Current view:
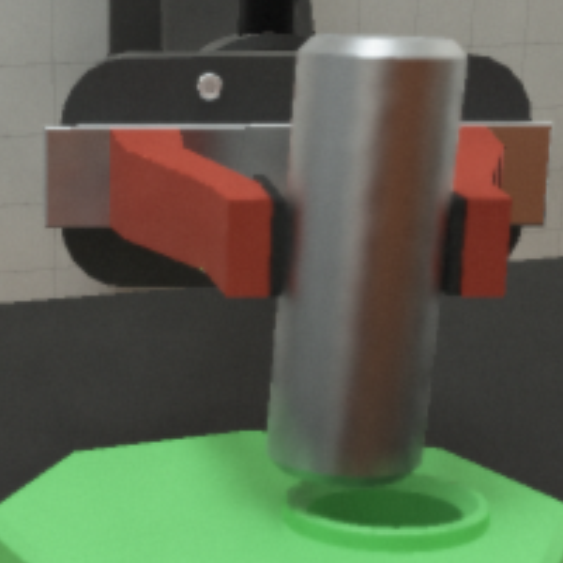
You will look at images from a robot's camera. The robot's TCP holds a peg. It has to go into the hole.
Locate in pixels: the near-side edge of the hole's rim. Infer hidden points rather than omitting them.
(385, 523)
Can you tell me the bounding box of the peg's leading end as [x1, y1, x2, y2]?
[278, 452, 406, 486]
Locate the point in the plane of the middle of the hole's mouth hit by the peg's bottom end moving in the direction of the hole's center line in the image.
(340, 500)
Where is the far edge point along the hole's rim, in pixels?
(385, 476)
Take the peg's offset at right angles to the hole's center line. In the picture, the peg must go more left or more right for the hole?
More right
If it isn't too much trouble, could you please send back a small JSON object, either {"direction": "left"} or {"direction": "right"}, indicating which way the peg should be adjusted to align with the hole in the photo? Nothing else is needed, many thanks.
{"direction": "right"}
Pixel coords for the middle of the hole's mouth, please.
(385, 499)
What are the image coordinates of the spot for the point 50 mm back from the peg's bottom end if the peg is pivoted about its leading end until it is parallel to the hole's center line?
(361, 111)
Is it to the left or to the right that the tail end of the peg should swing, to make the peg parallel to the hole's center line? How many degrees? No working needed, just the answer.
left, 2 degrees
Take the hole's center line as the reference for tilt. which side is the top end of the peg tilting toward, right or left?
right
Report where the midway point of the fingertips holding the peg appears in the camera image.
(366, 248)
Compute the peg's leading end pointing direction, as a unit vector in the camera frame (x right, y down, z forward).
[-0.03, 0.94, 0.35]
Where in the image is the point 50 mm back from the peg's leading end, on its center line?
(376, 110)
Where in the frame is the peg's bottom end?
(341, 469)
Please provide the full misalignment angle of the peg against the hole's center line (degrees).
3 degrees
